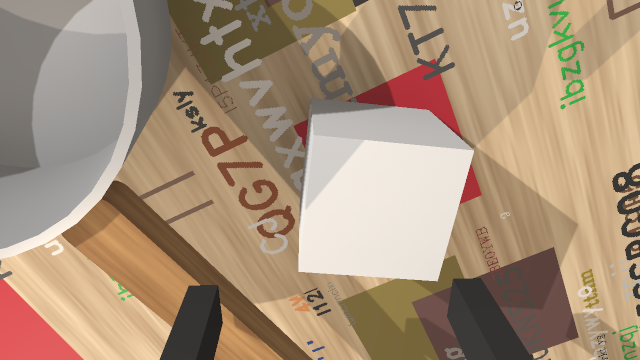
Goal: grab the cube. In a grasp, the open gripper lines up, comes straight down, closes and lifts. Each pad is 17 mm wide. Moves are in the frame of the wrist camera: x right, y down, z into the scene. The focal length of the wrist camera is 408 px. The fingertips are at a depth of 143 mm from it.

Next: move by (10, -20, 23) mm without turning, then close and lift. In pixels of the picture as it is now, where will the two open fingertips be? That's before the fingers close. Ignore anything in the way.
(259, 235) and (455, 231)

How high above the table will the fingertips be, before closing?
33 mm

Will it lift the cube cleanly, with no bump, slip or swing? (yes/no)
yes
